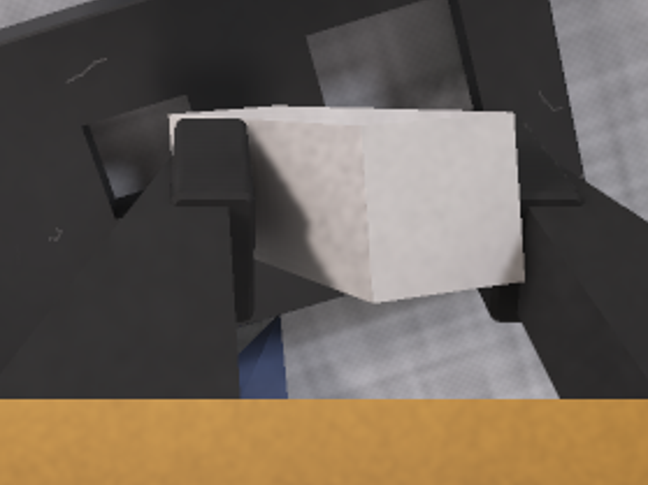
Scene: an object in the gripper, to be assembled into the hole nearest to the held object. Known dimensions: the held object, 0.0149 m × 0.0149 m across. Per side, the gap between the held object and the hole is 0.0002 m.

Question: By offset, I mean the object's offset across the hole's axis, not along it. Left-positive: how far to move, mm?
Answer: 10.1 mm
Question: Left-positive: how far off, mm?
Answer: -10.1 mm
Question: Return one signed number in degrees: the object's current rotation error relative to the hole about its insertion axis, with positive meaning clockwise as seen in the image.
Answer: 17
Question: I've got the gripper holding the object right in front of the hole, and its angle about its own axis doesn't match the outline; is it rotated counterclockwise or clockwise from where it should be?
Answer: It's rotated 17° clockwise from where it should be.
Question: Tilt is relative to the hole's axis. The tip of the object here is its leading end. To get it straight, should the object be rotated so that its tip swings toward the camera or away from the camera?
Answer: Toward the camera
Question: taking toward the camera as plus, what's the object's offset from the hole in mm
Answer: +2.5 mm
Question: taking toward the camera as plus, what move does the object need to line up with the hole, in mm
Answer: -2.5 mm
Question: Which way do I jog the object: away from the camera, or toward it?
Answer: away
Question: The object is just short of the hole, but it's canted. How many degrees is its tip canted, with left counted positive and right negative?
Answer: +17°
